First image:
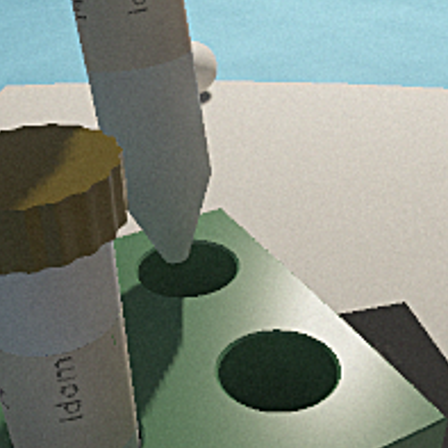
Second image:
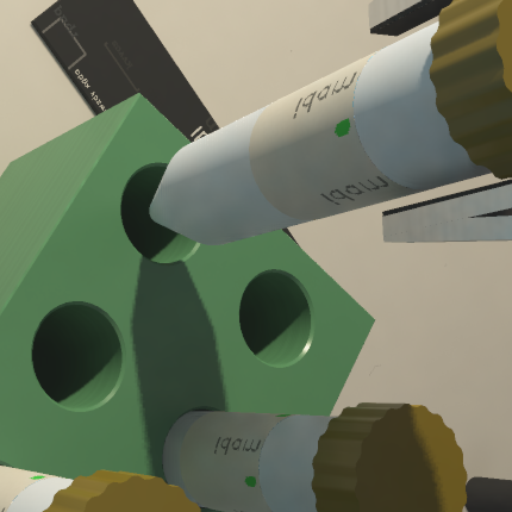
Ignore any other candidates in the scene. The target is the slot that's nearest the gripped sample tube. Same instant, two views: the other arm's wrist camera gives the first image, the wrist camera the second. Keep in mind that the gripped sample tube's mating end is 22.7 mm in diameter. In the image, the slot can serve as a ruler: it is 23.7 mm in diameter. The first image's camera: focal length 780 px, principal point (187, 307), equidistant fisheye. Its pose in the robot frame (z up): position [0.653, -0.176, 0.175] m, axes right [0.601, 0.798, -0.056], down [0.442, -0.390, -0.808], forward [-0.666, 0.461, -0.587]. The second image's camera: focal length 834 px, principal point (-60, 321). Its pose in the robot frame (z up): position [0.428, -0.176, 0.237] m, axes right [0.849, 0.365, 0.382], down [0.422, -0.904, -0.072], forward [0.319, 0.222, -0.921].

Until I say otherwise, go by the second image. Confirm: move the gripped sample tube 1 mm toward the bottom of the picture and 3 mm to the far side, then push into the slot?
Not yet. Swing the gripped sample tube's tail end 6 degrees to the far side, pivoting on its tip. Then make that move, and guide it straight in.
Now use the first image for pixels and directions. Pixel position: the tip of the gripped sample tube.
(176, 257)
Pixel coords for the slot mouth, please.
(186, 266)
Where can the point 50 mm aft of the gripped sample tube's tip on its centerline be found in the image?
(137, 51)
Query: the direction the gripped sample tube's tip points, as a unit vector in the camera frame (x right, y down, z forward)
[0.16, 0.83, 0.54]
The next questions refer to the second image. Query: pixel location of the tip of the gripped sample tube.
(159, 211)
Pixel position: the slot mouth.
(164, 214)
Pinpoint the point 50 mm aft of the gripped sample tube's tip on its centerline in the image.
(306, 156)
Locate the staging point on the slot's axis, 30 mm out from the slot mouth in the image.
(255, 186)
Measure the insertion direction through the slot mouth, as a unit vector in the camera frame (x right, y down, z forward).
[-0.38, 0.07, 0.92]
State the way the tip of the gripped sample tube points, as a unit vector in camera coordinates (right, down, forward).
[-0.27, 0.07, 0.96]
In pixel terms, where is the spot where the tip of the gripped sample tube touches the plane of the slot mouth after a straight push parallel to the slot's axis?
(154, 213)
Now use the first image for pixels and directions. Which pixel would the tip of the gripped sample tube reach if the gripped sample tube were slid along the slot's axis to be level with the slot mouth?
(176, 264)
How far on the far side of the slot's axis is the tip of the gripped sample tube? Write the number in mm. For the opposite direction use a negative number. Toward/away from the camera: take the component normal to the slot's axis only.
1
